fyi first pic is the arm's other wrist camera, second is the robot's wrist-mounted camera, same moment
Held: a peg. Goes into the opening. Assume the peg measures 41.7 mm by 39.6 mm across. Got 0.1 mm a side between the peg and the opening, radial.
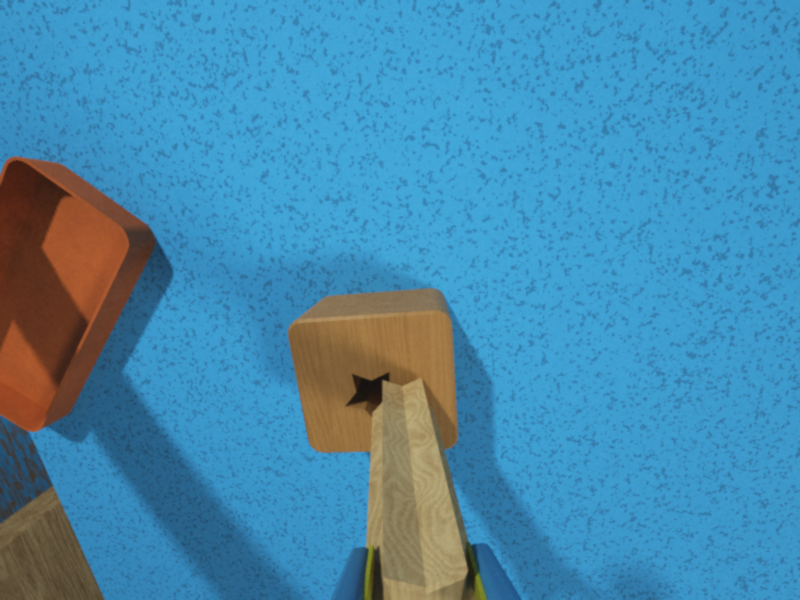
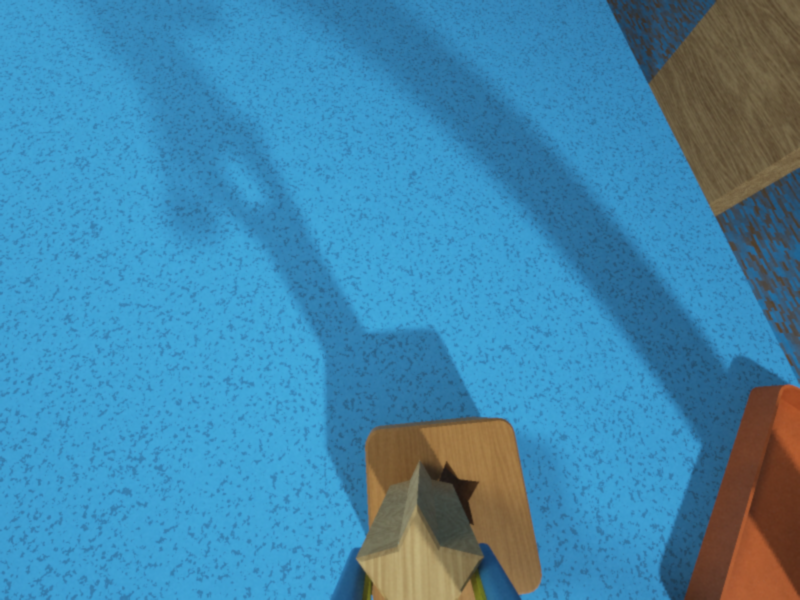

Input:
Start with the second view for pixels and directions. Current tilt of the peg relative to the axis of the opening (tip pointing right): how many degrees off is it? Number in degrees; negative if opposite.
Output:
+7
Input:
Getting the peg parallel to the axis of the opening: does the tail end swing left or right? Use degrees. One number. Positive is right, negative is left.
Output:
+7
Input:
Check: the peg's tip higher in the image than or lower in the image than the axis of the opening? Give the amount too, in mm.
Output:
1 mm higher
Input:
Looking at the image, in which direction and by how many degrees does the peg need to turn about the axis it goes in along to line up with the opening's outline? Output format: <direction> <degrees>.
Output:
counterclockwise 3
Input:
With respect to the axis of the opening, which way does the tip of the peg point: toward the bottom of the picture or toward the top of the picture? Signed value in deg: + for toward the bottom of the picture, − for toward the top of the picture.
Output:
+1
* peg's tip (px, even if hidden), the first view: [402, 401]
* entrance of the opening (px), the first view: [373, 396]
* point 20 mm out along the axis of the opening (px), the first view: [368, 413]
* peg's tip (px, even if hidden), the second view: [421, 495]
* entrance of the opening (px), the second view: [450, 496]
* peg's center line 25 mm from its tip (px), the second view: [421, 505]
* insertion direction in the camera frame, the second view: [-0.06, 0.34, 0.94]
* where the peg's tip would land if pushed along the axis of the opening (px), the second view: [421, 494]
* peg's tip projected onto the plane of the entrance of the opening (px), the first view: [402, 399]
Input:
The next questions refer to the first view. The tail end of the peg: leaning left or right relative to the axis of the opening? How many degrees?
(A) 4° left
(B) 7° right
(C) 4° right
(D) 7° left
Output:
B
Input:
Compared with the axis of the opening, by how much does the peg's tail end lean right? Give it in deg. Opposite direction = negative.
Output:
+7
